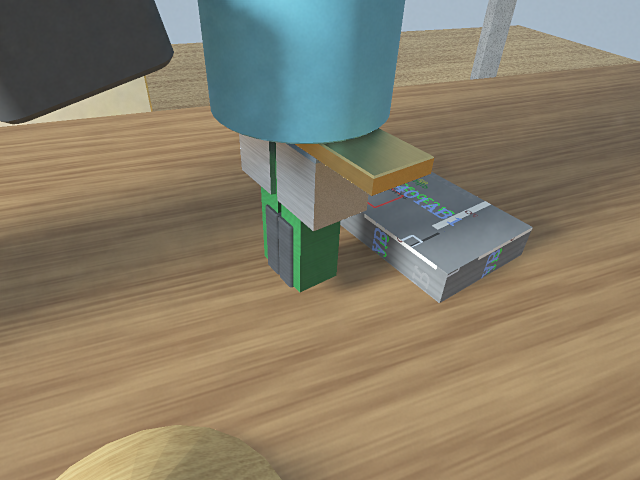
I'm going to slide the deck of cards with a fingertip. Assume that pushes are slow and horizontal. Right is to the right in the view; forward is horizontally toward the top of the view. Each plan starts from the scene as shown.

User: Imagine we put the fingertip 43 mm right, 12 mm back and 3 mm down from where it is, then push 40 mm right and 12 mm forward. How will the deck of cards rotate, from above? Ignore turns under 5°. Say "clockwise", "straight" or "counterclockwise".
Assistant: counterclockwise

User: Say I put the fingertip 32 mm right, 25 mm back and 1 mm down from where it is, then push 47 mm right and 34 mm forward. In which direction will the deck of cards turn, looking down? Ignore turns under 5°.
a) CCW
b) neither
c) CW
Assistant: a

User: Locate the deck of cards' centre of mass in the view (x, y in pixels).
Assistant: [420, 218]

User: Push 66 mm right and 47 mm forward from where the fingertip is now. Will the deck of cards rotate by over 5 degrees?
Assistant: No.

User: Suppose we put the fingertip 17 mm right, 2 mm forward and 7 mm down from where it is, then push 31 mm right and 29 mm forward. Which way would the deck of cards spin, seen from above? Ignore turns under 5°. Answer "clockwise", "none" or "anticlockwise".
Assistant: none

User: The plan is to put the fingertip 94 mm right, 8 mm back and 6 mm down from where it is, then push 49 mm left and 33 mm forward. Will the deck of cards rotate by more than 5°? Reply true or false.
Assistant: true

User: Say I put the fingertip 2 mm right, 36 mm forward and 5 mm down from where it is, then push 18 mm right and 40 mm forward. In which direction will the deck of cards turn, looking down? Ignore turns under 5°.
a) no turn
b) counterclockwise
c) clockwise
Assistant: c

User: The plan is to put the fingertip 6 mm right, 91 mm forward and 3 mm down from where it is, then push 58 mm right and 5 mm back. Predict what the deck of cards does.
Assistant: It slides, and turns clockwise by about 25° (seen from above).

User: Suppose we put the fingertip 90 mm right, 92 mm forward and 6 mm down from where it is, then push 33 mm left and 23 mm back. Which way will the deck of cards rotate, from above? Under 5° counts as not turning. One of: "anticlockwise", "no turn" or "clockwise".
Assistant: anticlockwise

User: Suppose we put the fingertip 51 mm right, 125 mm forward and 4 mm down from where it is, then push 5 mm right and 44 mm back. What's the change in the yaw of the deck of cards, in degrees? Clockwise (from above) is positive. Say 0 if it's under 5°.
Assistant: 0

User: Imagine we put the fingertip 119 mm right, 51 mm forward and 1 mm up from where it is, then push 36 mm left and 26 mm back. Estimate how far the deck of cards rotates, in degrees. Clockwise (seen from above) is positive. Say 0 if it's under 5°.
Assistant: 27

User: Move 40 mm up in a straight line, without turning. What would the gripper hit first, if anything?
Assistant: Nothing

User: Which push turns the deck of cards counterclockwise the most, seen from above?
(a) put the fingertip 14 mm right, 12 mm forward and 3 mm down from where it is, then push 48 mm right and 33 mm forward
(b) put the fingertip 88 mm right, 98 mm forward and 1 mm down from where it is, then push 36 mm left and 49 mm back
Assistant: (b)
